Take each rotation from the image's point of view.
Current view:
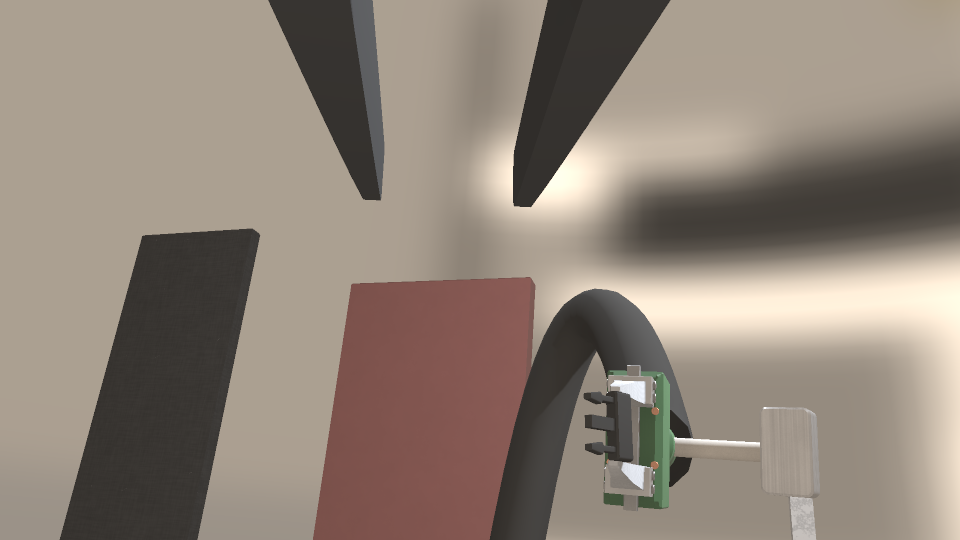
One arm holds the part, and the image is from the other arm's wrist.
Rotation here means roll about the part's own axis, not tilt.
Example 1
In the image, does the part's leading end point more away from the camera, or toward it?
Toward
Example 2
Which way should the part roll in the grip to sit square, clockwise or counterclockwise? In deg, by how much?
5° clockwise
